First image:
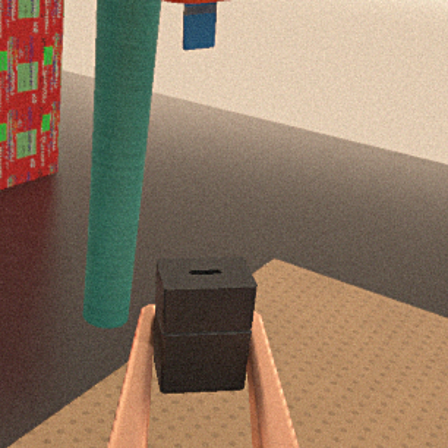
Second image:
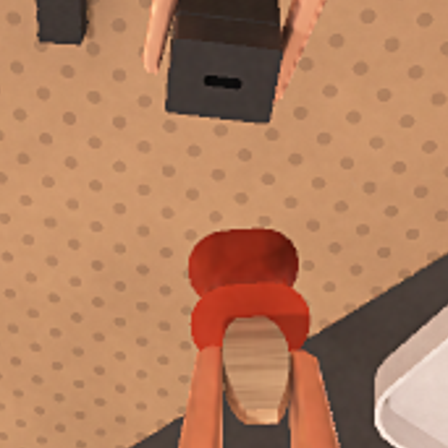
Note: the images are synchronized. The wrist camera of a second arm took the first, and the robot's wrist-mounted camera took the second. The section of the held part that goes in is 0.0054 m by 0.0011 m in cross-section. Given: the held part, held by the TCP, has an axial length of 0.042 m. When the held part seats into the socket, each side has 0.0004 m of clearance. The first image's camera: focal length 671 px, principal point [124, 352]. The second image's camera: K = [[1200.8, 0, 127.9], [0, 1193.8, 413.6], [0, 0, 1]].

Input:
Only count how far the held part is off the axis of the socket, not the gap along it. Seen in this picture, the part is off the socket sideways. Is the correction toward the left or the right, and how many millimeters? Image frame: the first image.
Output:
Toward the right, 4 mm
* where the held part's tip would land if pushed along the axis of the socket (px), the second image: [238, 106]
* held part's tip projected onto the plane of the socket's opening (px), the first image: [186, 263]
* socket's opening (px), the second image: [222, 82]
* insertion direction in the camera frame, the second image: [0.06, -0.67, 0.74]

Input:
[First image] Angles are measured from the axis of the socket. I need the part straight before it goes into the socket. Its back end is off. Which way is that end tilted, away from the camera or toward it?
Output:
Toward the camera.

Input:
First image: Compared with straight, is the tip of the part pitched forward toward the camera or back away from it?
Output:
The tip is pitched back away from the camera.

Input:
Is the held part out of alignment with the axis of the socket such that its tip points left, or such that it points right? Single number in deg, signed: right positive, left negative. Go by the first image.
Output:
+1

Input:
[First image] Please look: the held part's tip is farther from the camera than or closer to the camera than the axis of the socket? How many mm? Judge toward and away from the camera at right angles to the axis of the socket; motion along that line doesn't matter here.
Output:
farther, 3 mm

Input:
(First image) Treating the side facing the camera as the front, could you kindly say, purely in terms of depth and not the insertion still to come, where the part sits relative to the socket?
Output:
Behind it
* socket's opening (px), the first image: [205, 272]

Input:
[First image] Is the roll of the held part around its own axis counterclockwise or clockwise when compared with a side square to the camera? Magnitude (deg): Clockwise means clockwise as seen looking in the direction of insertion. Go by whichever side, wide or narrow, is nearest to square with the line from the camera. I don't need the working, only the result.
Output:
counterclockwise, 20°
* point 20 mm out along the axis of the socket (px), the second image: [222, 145]

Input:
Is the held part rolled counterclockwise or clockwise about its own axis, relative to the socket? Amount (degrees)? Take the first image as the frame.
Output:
counterclockwise, 10°

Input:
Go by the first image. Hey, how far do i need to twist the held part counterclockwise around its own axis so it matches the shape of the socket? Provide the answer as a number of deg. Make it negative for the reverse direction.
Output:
-10
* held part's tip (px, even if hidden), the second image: [239, 239]
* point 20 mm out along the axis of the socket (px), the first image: [213, 167]
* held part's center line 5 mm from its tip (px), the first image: [200, 14]

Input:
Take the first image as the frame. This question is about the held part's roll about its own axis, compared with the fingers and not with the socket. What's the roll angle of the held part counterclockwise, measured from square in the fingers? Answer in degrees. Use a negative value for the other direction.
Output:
+5
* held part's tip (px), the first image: [198, 48]
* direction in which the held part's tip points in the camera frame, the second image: [0.02, -0.58, 0.81]
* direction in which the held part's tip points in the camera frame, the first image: [0.02, 0.76, 0.65]
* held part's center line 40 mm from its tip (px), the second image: [260, 406]
